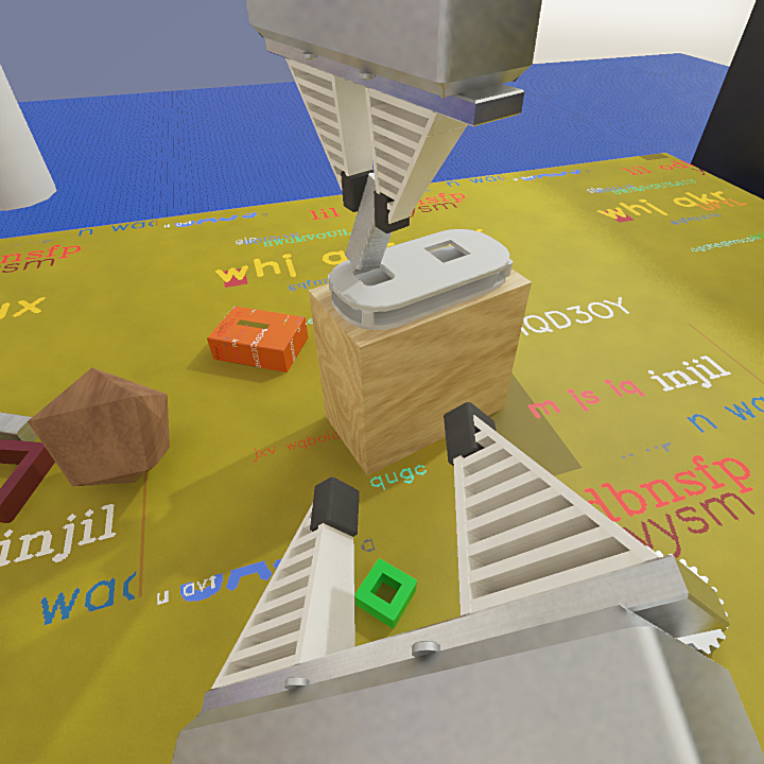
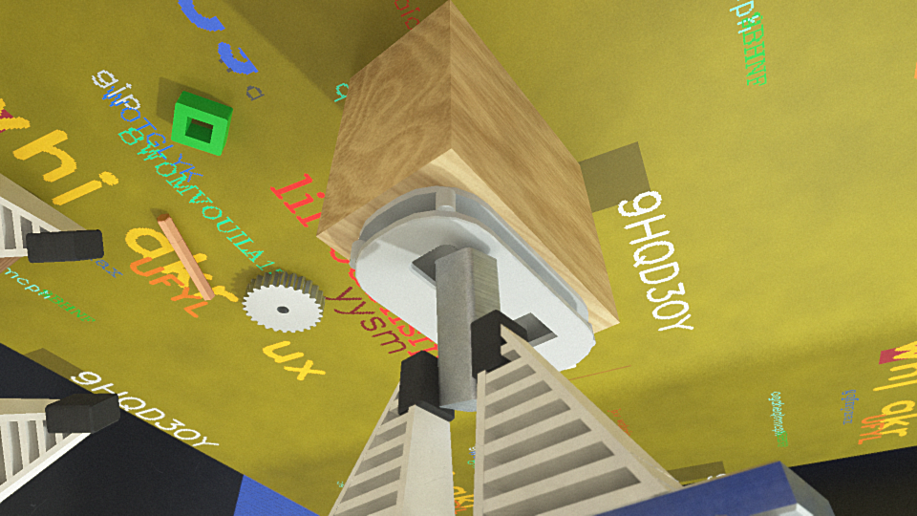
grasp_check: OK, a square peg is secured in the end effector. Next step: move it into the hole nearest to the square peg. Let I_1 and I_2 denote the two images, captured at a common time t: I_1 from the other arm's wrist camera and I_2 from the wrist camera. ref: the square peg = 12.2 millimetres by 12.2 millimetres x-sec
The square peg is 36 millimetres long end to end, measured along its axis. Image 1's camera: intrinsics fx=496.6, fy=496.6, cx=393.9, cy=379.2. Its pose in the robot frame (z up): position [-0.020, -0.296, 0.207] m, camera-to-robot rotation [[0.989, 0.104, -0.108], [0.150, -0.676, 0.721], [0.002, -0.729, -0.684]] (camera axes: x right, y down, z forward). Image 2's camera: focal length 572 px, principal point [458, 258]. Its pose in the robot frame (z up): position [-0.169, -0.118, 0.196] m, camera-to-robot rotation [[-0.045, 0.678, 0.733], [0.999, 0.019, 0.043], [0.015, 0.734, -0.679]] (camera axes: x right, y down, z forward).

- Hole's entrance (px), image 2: [443, 268]
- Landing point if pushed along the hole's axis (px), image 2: [465, 253]
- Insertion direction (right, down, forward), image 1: [0.00, 0.73, 0.68]
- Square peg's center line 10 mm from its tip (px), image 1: [368, 240]
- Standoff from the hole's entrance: 2.6 mm
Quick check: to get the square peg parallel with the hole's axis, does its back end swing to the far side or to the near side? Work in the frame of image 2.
Near side
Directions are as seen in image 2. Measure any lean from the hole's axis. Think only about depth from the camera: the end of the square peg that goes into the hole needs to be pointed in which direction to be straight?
Away from the camera
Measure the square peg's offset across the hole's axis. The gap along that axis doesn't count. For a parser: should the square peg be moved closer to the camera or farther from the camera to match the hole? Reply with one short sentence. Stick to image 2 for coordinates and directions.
It should be moved farther from the camera.
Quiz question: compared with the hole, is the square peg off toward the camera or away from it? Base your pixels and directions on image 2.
Toward it
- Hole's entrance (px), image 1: [374, 274]
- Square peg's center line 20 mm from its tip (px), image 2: [470, 337]
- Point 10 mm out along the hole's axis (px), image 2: [443, 298]
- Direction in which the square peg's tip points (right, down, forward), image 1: [-0.32, 0.69, 0.65]
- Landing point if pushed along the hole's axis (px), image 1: [362, 266]
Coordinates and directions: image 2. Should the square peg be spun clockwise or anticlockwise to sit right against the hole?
clockwise
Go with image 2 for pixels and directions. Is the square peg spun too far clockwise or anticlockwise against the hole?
anticlockwise
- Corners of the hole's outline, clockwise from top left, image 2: [406, 266], [447, 243], [479, 271], [439, 291]
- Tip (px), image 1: [362, 261]
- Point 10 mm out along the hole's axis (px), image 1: [373, 253]
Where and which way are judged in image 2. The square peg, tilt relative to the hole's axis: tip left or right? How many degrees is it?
2 degrees left
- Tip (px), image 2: [466, 260]
